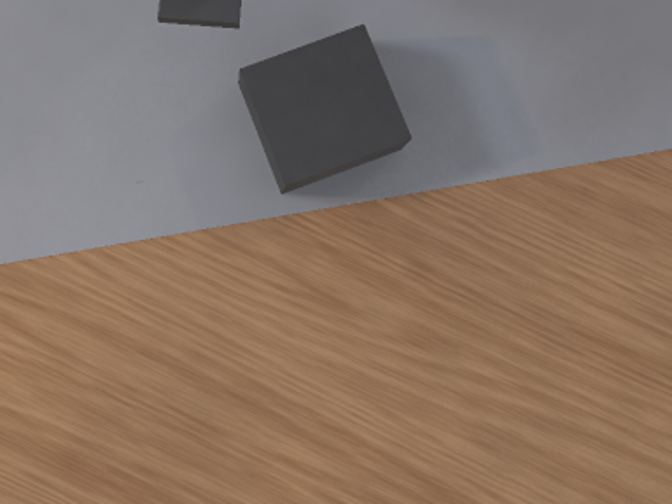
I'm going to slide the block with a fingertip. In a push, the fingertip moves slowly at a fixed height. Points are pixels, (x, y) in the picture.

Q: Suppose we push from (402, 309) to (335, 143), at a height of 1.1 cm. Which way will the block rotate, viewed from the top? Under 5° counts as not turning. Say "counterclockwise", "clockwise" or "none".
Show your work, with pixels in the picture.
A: In the picture, it goes mostly up.
The center of mass is at (322, 110).
The push's line passes through the center of mass.
Pushing up, through the center of mass, slides it with almost no turn.
Answer: none
